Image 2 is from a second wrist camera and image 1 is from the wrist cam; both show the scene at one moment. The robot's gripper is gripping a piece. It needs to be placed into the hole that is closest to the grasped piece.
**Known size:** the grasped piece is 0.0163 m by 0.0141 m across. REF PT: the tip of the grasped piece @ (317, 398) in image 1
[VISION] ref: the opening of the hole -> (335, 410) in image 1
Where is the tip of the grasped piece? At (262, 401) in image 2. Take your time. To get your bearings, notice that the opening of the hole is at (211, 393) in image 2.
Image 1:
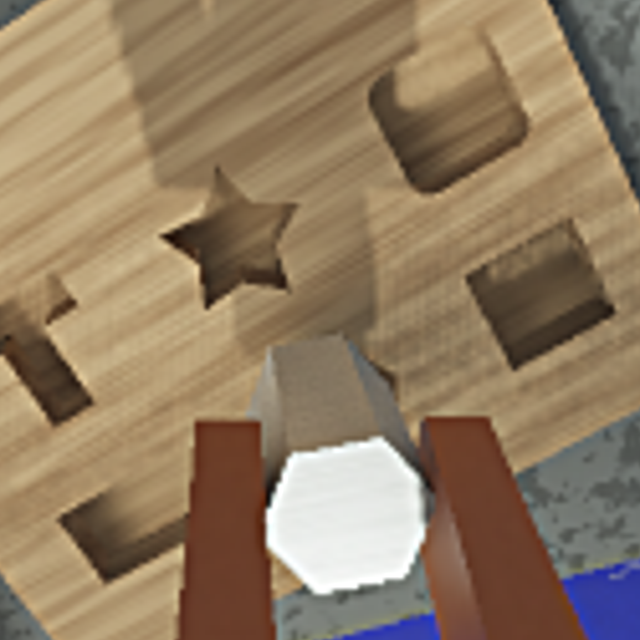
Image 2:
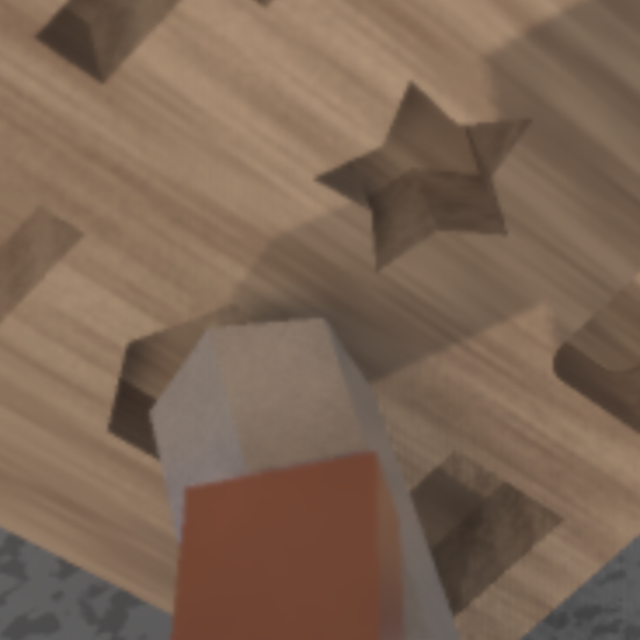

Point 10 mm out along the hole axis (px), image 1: (345, 441)
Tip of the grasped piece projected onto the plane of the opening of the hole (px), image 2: (247, 348)
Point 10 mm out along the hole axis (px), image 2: (233, 482)
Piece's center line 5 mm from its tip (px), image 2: (275, 446)
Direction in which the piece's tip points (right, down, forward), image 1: [-0.02, -0.44, 0.90]
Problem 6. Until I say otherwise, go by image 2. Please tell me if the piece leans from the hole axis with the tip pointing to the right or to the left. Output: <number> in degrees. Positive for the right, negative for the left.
0
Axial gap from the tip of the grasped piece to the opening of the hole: 6.2 mm
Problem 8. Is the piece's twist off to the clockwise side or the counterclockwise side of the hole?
clockwise
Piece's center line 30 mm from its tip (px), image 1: (347, 511)
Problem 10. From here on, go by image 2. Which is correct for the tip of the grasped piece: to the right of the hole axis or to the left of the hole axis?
Right
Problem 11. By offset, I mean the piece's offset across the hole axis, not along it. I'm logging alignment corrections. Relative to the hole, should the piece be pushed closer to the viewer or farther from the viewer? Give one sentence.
It should be pushed farther from the viewer.
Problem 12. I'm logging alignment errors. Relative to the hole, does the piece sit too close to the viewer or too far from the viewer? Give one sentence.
It sits too close to the viewer.
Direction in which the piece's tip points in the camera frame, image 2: [-0.21, -0.56, 0.80]
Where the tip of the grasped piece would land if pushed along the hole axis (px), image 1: (312, 380)
